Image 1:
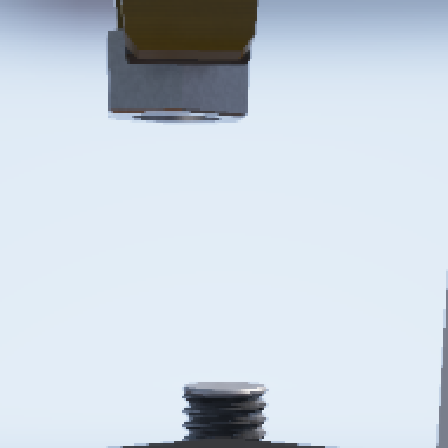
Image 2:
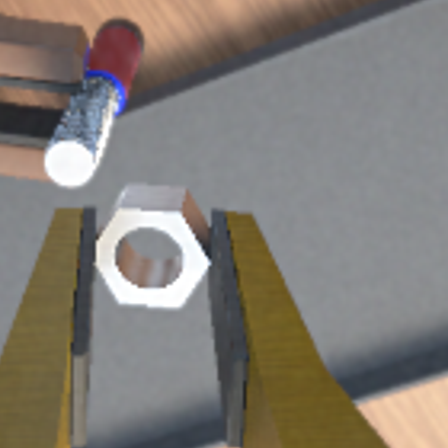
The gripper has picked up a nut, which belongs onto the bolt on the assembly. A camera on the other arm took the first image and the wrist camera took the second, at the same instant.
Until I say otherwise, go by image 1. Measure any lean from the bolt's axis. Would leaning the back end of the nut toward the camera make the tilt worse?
Yes
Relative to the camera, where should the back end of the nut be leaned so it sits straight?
Away from the camera
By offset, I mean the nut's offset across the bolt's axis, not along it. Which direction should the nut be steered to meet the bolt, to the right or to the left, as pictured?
It should be steered to the right.
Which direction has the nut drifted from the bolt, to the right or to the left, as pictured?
It has drifted to the left.
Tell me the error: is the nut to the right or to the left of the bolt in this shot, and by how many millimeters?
To the left, 6 millimeters
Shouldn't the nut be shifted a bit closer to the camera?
Yes
